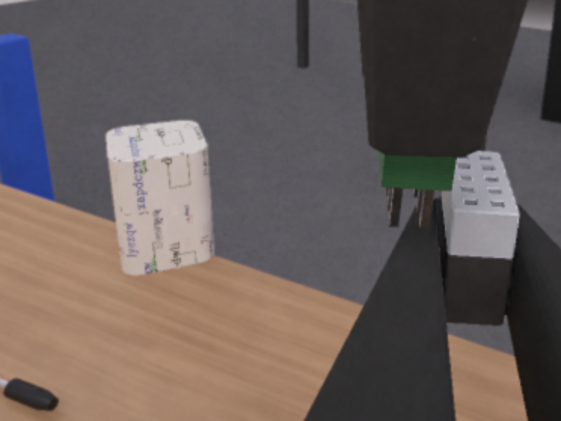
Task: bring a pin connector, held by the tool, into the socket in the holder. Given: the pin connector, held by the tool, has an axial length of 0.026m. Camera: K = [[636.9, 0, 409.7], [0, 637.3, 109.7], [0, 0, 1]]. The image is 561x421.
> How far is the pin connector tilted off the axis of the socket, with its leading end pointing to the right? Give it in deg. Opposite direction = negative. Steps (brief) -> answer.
Leading end at (403, 195)
10 mm back along its center line: (409, 144)
If it were straight, that would be at (407, 144)
The difference has a component of 2.3 px to the right
At about 5.72 px/mm, that's 2.3 / 5.72 = 0.4 mm
Its rear end leans asin(0.4 / 10) = 2° that way, so its leading end points to the left
Answer: -2
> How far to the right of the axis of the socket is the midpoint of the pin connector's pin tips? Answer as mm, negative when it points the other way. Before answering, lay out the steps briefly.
Leading end at (403, 195), socket at (478, 177)
Gap along the axis ≈ 0.7 mm
Pushed straight in, it lands at (403, 198)
Its miss has a component of 72.7 px to the left
Scale that way ≈ 5.32 px/mm
Offset = 72.7 / 5.32 = 13.7 mm
Answer: -13.7
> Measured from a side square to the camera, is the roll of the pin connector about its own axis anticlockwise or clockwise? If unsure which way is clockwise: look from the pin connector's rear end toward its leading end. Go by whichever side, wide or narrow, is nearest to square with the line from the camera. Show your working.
Across its leading end, its midline runs from (385, 194) to (421, 196)
Square to the camera, that would run from (385, 192) to (421, 197)
So it's rolled about 8° anticlockwise
Answer: anticlockwise
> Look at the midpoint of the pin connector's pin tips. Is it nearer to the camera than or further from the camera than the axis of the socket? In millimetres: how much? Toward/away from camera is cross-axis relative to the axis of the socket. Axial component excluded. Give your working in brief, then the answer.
Leading end at (403, 195), socket at (478, 177)
Gap along the axis ≈ 0.7 mm
Pushed straight in, it lands at (403, 198)
Its miss has a component of 28.9 px nearer to the camera
Scale that way ≈ 2.39 px/mm
Offset = 28.9 / 2.39 = 12.1 mm
Answer: nearer, 12.1 mm
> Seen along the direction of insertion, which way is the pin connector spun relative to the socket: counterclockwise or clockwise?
It's spun counterclockwise.
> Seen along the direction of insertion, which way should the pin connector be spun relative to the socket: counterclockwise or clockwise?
It should be spun clockwise.
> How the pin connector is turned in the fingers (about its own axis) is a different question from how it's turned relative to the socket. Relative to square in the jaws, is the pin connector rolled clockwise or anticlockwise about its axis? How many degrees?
0 degrees
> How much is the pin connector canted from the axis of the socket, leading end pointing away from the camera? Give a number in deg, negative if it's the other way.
1
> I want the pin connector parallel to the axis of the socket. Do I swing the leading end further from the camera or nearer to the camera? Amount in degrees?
nearer, 1 degree
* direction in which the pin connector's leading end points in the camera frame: [-0.11, 0.93, 0.36]
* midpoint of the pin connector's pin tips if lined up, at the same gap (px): (479, 174)
